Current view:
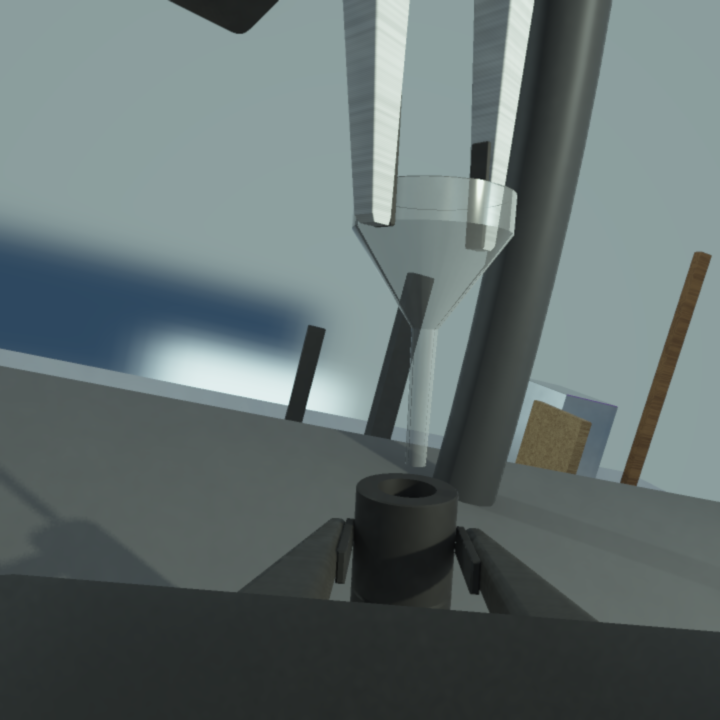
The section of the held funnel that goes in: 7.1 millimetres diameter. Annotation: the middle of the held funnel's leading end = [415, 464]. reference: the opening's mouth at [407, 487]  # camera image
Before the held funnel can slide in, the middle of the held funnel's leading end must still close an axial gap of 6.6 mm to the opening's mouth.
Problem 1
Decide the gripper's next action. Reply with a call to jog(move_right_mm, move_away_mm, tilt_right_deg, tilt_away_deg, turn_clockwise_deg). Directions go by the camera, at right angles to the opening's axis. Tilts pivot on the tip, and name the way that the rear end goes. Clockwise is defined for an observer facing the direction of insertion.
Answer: jog(-1.9, -1.2, 0, 0, 0)
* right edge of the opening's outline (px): [436, 490]
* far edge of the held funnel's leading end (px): [415, 461]
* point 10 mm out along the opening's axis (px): [409, 452]
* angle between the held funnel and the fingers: 1°
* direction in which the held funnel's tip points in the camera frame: [-0.06, 0.99, 0.09]
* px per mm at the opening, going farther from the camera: 1.1
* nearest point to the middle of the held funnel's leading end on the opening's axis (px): [408, 464]
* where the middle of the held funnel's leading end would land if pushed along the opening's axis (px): [413, 487]
